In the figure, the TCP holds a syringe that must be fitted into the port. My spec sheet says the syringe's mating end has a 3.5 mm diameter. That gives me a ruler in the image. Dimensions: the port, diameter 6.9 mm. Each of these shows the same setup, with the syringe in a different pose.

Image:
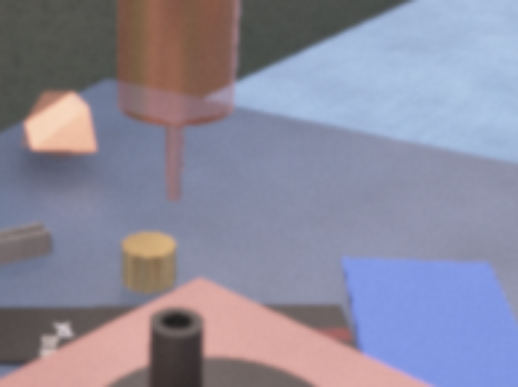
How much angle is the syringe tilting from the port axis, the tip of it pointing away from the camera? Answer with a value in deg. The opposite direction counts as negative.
0
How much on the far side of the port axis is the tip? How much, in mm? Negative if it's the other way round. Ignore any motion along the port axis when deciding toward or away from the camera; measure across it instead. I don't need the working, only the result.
-0.6
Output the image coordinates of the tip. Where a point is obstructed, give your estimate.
(173, 198)
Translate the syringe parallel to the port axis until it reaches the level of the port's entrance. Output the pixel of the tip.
(170, 322)
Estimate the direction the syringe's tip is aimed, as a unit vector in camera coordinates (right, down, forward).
[-0.02, 0.88, 0.47]

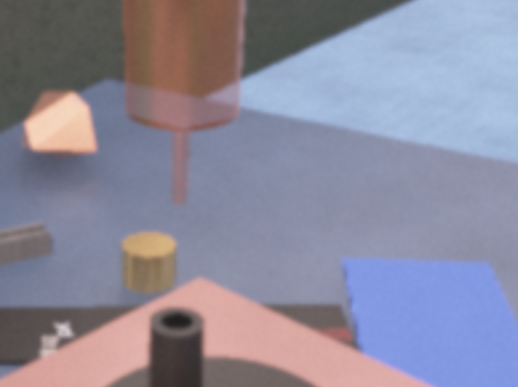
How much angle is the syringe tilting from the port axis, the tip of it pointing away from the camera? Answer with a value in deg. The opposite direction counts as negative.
0
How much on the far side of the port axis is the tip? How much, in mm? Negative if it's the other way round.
1.4
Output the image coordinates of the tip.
(179, 201)
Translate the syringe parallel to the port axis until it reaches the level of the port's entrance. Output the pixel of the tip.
(176, 317)
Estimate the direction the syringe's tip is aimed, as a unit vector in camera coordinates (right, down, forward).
[-0.01, 0.88, 0.47]
